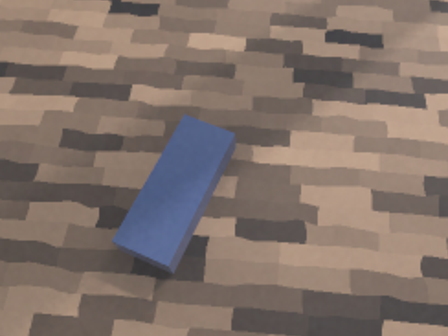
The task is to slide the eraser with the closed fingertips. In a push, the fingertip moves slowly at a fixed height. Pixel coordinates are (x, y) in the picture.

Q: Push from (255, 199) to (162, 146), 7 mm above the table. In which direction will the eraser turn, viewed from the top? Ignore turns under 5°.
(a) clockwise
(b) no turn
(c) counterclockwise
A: c
